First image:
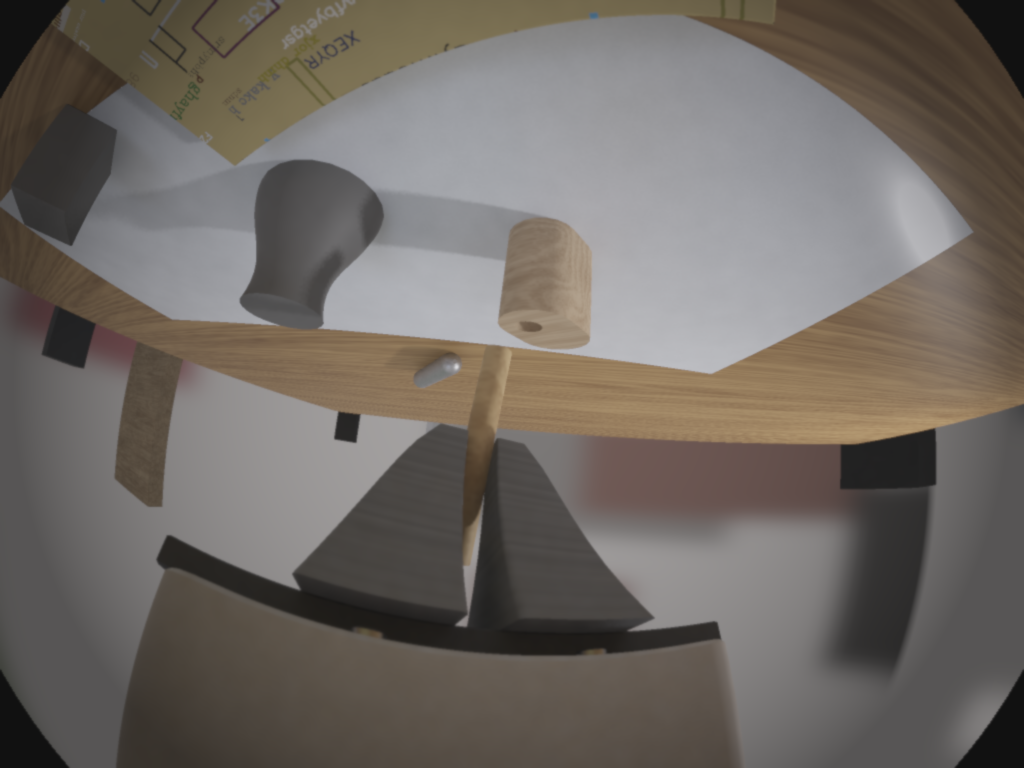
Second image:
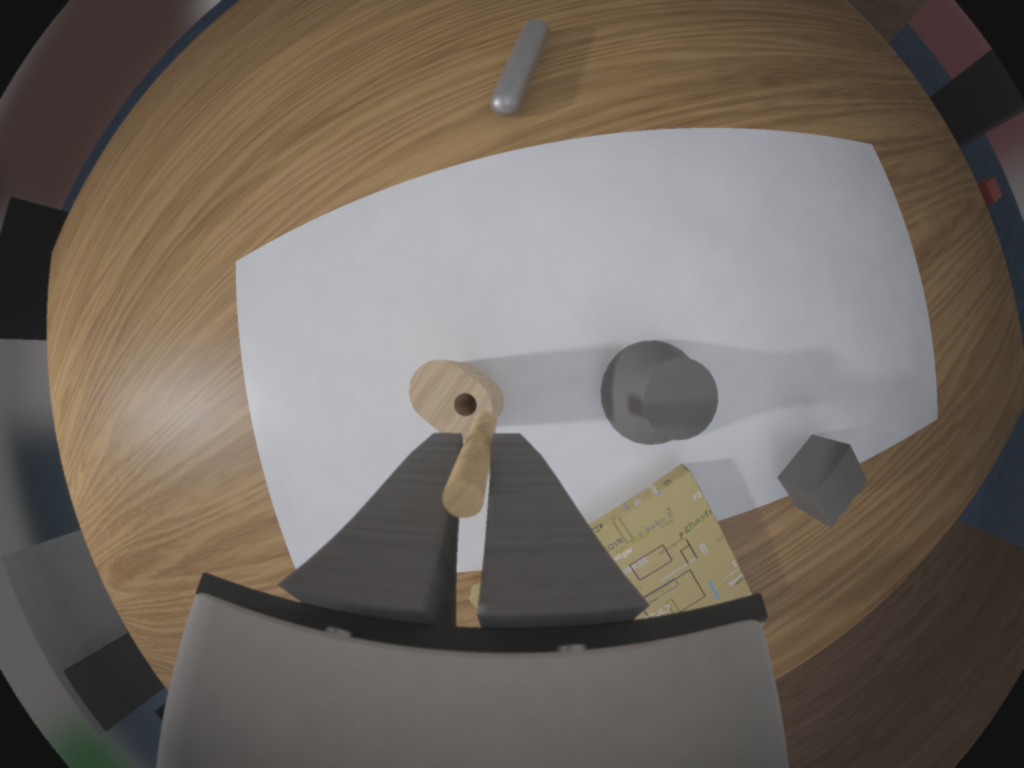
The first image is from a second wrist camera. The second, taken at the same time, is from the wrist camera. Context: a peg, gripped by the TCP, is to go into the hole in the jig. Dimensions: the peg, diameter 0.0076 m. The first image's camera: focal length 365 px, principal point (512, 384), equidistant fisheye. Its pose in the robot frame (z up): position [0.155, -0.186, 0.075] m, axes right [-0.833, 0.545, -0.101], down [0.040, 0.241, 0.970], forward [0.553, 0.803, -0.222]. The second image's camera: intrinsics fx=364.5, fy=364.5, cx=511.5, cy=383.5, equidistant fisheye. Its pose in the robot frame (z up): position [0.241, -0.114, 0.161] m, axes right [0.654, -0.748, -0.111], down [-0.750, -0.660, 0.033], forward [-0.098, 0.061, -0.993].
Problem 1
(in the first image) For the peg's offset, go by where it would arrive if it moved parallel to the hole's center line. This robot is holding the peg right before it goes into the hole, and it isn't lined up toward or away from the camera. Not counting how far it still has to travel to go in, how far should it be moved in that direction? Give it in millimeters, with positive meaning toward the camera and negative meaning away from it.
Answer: -7 mm

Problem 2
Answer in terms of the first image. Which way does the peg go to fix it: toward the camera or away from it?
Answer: Away from the camera, 7 mm.

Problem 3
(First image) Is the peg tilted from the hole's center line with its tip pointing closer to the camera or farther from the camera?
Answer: farther

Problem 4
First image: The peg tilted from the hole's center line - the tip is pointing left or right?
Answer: right

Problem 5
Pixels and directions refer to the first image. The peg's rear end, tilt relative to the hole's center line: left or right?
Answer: left
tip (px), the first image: (498, 351)
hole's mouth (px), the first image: (528, 326)
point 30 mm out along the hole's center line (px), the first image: (519, 424)
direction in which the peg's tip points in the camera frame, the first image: [0.18, -0.92, 0.35]
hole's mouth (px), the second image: (465, 404)
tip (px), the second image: (485, 422)
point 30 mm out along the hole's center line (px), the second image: (440, 414)
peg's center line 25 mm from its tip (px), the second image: (478, 445)
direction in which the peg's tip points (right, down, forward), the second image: [0.00, -0.14, 0.99]
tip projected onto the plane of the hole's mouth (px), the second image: (491, 418)
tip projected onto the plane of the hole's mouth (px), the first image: (502, 315)

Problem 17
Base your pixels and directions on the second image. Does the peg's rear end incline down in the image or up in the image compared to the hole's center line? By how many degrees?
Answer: 6° down

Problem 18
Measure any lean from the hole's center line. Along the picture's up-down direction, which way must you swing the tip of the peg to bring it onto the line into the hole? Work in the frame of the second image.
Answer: Downward

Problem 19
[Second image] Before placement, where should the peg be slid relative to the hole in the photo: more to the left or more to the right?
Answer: It should be slid more to the left.

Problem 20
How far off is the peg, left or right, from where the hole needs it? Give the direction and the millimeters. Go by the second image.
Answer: 9 mm right
